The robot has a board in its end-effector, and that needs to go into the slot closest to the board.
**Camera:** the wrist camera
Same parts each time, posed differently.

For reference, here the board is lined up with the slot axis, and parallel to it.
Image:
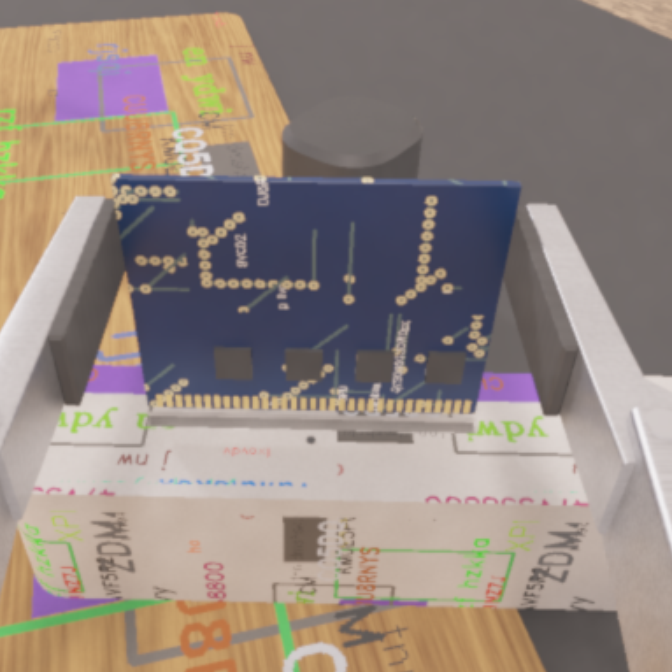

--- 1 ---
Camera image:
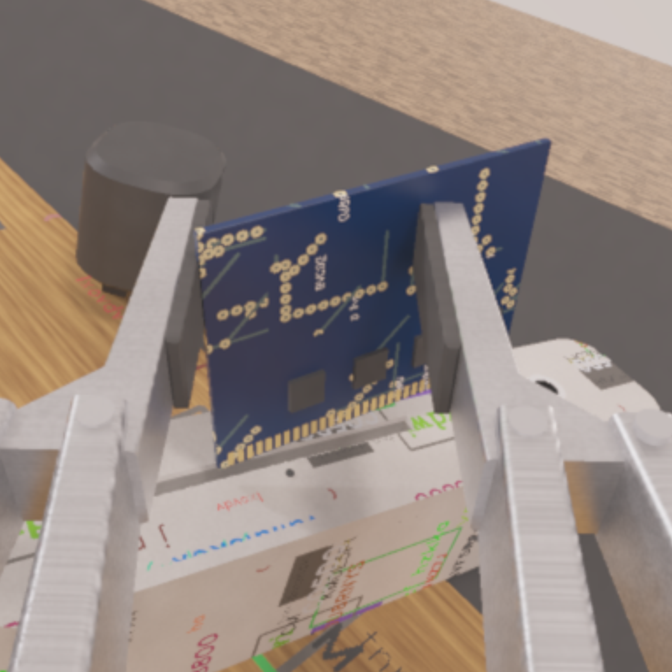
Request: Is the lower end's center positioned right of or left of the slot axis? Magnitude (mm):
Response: right, 14.8 mm
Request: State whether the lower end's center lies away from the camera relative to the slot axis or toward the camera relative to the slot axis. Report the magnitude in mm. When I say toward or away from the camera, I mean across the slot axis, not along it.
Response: away, 11.0 mm
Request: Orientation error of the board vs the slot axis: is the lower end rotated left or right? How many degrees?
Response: right, 11°
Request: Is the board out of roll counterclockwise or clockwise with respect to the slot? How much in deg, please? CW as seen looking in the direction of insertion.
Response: clockwise, 3°
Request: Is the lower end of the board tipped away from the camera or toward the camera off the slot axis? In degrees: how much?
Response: away, 9°
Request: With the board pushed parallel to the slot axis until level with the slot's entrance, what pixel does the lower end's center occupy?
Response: [356, 445]

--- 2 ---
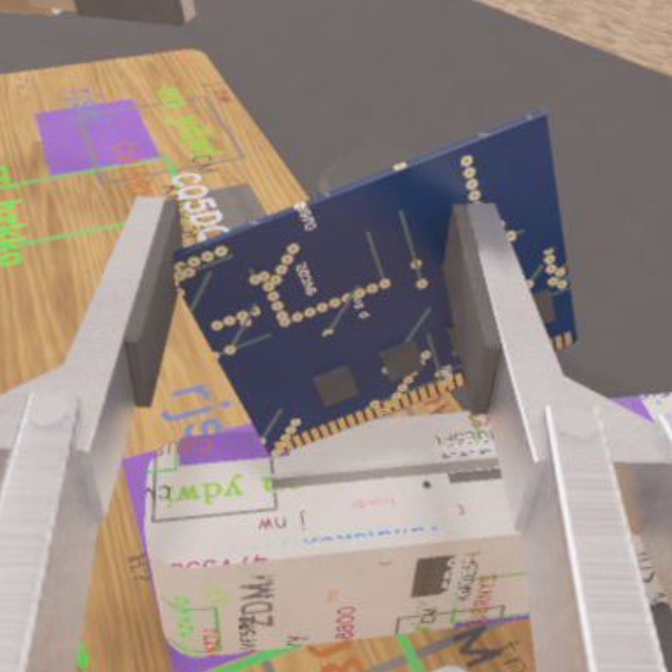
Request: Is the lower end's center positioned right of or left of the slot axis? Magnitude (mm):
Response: left, 2.0 mm
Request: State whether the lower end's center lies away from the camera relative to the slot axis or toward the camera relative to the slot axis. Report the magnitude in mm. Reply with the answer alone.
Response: toward, 4.0 mm
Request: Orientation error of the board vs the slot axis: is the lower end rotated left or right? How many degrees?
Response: right, 17°
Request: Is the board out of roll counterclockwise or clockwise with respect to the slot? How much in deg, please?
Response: counterclockwise, 5°
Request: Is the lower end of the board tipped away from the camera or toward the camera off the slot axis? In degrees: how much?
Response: away, 6°
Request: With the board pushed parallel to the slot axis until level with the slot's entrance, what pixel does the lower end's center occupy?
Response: [411, 479]

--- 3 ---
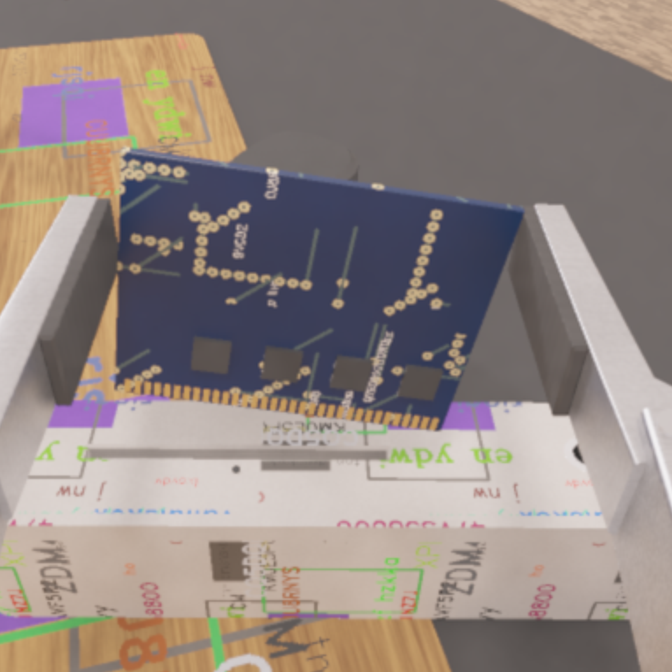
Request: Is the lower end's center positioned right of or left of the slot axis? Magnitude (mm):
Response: right, 9.8 mm
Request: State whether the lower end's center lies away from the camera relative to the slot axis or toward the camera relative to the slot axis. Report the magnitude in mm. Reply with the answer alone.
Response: toward, 7.3 mm
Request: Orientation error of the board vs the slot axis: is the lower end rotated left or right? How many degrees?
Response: left, 9°
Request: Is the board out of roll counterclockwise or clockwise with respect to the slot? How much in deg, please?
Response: clockwise, 1°
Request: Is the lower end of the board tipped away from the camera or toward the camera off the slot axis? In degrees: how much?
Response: toward, 1°
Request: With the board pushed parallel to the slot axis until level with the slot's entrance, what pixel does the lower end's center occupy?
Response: [281, 475]

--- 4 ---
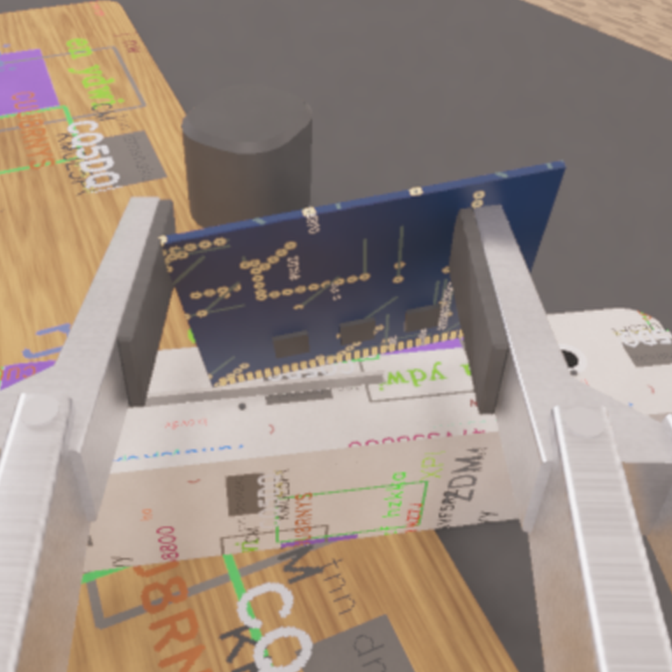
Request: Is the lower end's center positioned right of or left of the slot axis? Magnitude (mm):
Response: right, 28.2 mm
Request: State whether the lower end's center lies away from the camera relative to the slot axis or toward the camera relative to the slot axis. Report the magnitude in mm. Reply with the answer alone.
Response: toward, 2.2 mm
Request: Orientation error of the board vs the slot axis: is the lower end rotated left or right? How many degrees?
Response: right, 4°
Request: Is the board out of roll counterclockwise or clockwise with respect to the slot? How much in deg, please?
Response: counterclockwise, 2°
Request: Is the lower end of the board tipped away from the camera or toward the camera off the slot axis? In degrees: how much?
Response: away, 17°
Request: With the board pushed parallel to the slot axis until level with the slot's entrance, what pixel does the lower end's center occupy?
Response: [359, 399]

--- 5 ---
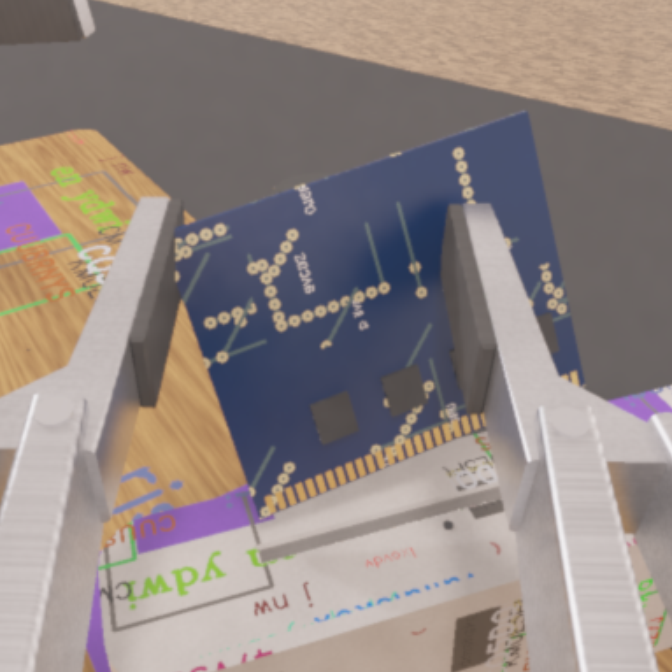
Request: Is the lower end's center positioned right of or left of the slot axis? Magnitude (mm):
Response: left, 2.5 mm
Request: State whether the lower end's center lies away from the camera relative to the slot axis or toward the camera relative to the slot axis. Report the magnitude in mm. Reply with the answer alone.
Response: away, 4.1 mm
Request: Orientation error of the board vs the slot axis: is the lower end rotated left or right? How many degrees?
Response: right, 17°
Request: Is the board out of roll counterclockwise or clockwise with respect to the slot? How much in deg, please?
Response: 0°
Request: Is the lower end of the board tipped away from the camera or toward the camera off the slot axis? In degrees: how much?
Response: toward, 11°
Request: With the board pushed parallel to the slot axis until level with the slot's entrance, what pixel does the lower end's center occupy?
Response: [425, 489]

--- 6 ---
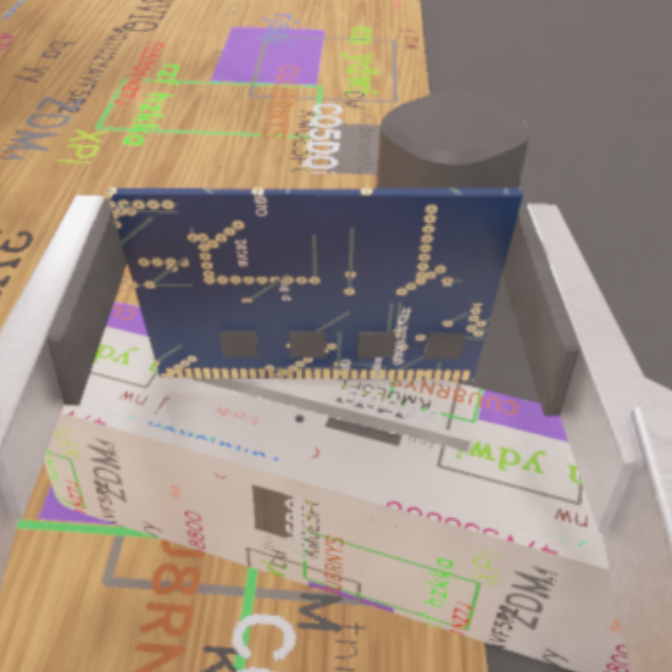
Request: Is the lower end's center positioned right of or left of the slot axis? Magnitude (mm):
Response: right, 1.9 mm
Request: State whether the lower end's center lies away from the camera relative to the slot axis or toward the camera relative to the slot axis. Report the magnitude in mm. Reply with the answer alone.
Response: away, 5.4 mm
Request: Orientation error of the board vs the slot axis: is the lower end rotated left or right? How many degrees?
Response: right, 1°
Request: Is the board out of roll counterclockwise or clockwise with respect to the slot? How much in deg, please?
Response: counterclockwise, 18°
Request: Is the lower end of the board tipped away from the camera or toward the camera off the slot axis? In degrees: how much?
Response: away, 10°
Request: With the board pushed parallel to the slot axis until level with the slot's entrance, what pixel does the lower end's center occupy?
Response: [315, 383]

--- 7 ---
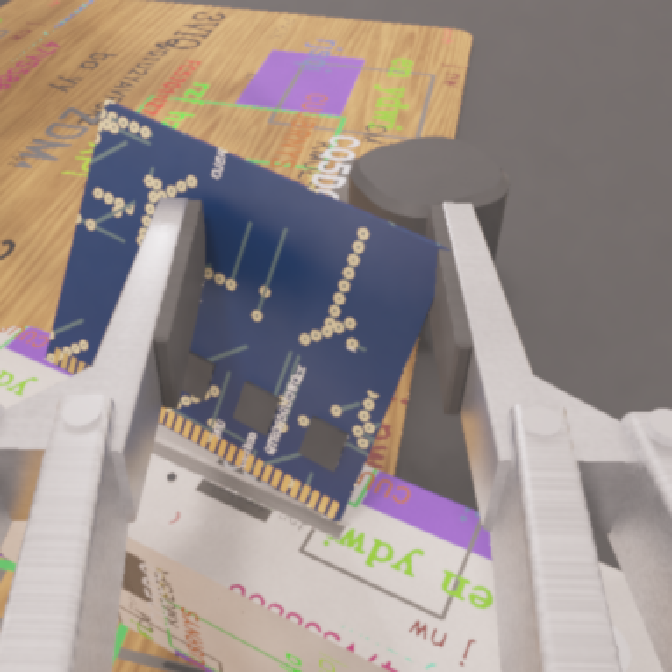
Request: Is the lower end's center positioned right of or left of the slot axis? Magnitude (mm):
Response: right, 0.4 mm
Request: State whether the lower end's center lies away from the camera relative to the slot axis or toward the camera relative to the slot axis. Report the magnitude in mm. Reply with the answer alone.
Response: toward, 0.5 mm
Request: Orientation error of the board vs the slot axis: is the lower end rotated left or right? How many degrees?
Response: left, 21°
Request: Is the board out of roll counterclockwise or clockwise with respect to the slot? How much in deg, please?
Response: counterclockwise, 2°
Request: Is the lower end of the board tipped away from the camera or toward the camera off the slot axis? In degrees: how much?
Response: toward, 12°
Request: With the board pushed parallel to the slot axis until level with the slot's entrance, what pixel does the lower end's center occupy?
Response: [188, 461]
